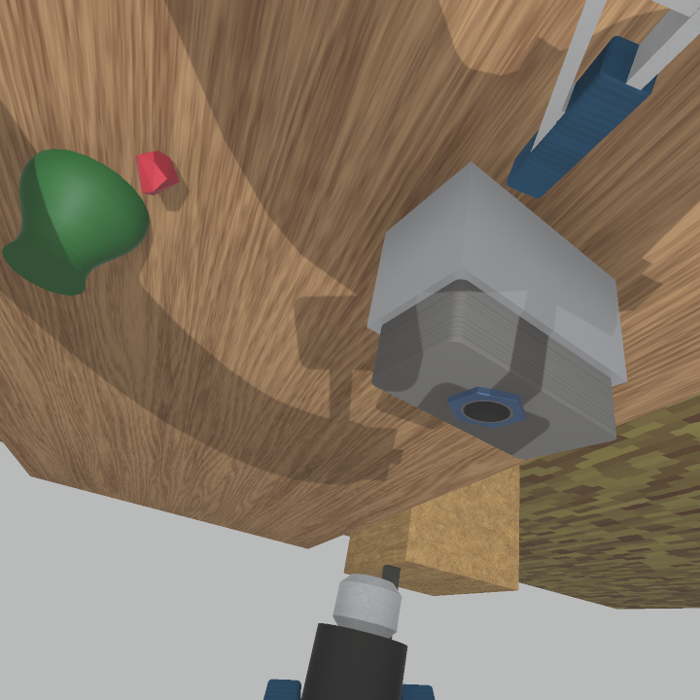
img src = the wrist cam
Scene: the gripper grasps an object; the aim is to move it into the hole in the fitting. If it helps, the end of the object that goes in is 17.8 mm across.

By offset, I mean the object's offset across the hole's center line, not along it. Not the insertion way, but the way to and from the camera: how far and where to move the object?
32 mm farther from the camera

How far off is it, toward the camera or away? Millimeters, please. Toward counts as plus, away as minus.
+32 mm

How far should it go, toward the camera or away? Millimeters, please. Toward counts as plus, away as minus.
-32 mm

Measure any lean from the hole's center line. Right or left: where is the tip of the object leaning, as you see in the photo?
right

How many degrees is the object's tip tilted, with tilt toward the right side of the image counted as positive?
2°

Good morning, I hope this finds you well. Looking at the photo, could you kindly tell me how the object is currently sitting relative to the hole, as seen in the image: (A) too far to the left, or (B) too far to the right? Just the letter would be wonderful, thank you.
A

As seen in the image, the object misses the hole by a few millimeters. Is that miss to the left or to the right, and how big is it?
To the left, 32 mm
